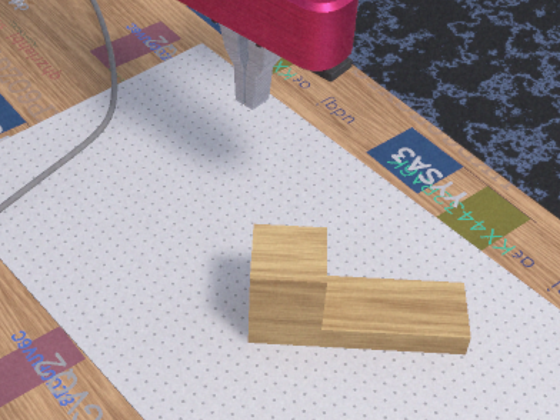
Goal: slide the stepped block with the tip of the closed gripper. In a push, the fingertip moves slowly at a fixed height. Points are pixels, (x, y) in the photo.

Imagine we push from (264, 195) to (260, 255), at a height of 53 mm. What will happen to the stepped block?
It slides, and turns counterclockwise by about 20° (seen from above).

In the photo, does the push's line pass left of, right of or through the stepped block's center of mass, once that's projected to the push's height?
Left of it

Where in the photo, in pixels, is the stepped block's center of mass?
(326, 296)

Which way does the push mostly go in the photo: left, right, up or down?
down
